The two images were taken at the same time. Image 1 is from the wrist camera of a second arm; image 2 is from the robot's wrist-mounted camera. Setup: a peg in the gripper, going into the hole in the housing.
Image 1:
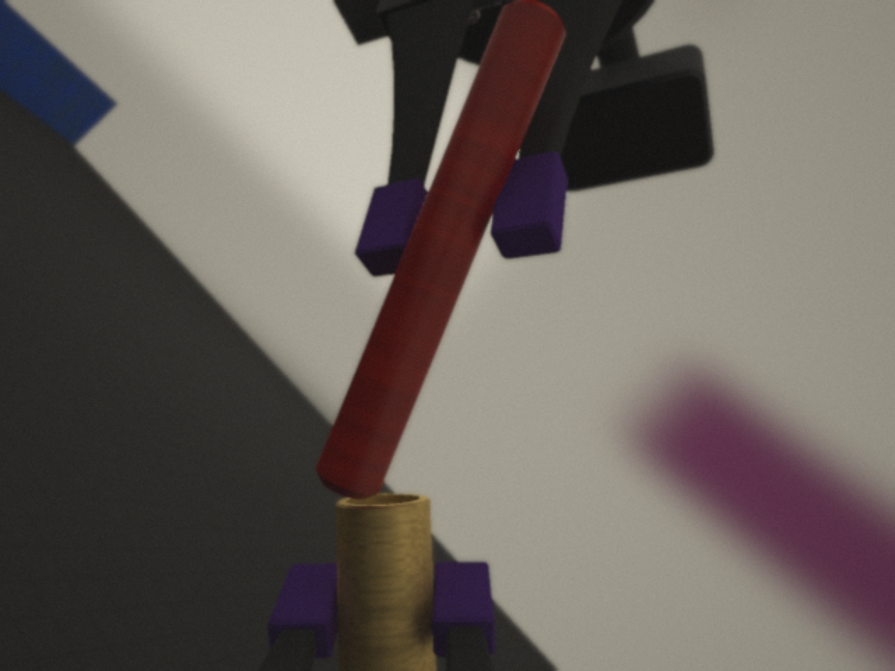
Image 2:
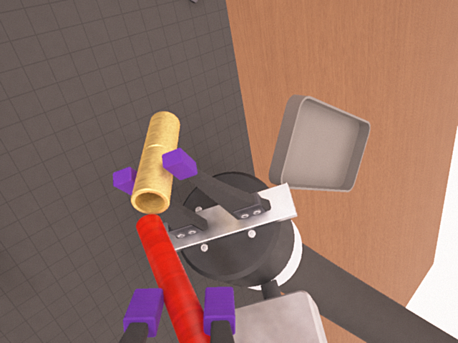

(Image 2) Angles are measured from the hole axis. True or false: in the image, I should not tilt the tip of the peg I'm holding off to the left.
True
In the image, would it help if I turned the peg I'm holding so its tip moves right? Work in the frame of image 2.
Yes
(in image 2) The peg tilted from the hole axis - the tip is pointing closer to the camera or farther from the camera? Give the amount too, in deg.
Farther, 11°
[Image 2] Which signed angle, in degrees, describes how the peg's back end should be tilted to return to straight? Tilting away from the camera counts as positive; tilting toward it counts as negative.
+11°
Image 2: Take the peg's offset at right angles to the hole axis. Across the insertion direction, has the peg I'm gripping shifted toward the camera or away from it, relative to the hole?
It has shifted away from the camera.
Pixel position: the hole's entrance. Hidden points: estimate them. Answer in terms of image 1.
[383, 499]
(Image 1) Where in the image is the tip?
[344, 488]
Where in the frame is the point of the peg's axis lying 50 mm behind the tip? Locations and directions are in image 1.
[463, 195]
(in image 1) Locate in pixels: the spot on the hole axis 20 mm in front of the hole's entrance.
[380, 380]
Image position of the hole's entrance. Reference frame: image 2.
[150, 202]
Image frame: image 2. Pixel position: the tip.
[147, 221]
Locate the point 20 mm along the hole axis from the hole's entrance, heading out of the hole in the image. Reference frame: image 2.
[142, 242]
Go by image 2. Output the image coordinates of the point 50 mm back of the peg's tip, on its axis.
[190, 322]
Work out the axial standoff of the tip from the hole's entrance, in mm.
2.8 mm
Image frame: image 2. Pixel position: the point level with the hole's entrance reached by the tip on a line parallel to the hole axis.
[148, 216]
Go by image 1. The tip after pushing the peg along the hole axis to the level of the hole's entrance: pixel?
[344, 507]
